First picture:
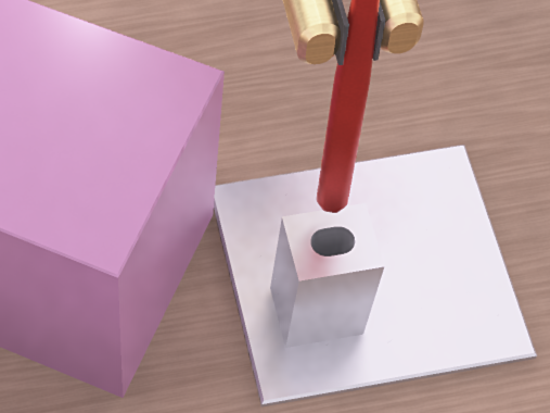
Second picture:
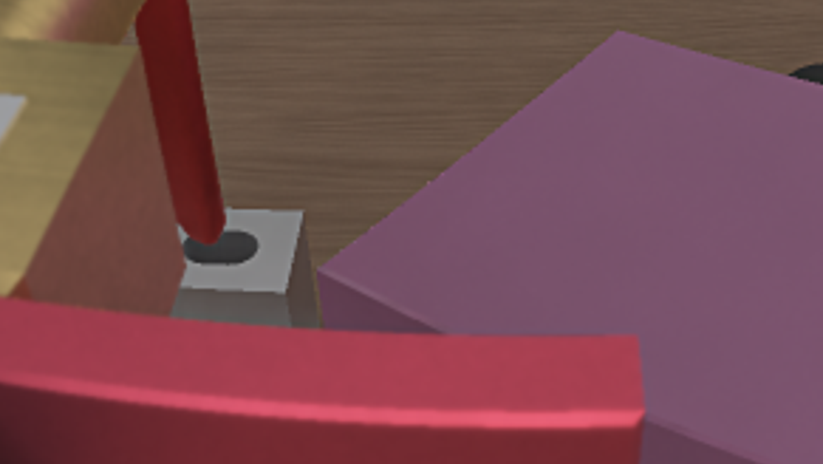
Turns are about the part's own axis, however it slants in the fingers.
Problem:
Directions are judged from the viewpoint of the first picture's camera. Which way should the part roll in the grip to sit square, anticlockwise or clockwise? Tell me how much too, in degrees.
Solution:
22 degrees anticlockwise

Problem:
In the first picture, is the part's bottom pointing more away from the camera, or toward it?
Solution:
away

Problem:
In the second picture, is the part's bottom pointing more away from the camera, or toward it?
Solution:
away
